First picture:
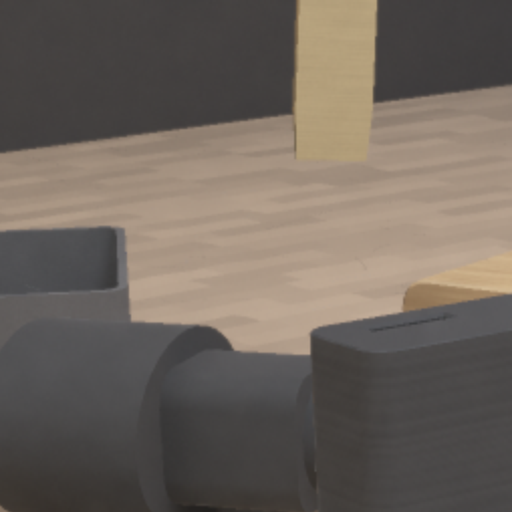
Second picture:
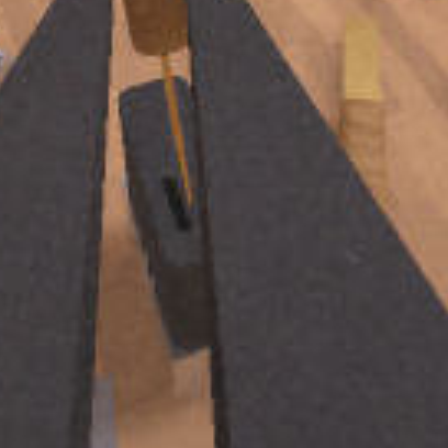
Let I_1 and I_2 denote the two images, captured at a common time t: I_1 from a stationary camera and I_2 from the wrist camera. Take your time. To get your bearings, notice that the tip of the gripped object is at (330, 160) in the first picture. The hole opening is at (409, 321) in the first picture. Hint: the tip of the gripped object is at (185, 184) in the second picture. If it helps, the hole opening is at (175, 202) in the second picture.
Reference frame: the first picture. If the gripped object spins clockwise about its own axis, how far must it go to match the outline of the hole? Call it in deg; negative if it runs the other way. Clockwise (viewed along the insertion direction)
-5
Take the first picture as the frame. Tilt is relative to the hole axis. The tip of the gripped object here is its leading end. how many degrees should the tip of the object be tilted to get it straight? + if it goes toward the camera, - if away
-6°
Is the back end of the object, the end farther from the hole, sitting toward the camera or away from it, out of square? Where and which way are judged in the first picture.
Away from it
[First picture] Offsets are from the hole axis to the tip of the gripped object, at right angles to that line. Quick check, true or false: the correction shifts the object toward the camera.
False
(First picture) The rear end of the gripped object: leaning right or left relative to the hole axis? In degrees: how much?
Right, 4°
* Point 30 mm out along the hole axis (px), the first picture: (403, 146)
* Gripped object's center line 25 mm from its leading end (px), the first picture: (336, 6)
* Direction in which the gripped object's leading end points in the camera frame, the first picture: [-0.06, 0.98, 0.20]
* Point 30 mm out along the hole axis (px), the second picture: (171, 133)
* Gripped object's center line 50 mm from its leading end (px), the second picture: (158, 25)
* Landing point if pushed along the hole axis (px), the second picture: (188, 250)
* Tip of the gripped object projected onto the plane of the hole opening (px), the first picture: (338, 333)
